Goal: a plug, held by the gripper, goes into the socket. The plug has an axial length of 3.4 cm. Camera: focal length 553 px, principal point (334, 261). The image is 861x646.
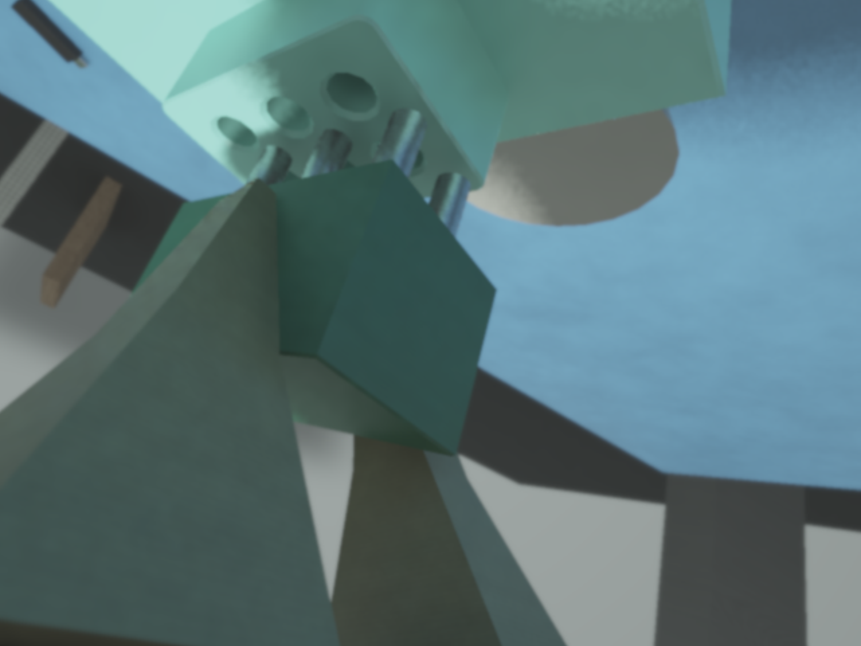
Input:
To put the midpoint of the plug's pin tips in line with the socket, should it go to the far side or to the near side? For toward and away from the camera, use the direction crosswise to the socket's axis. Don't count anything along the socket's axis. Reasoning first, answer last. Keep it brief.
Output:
Leading end at (360, 169), socket at (312, 145)
Gap along the axis ≈ 2.2 mm
Pushed straight in, it lands at (365, 157)
Its miss has a component of 11.8 px to the near side
Scale that way ≈ 3.99 px/mm
Offset = 11.8 / 3.99 = 3.0 mm
=> far side

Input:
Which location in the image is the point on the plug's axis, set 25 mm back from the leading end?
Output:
(296, 323)

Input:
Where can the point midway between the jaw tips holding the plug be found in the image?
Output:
(321, 258)

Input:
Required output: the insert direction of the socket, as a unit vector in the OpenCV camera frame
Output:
[0.34, -0.84, 0.42]
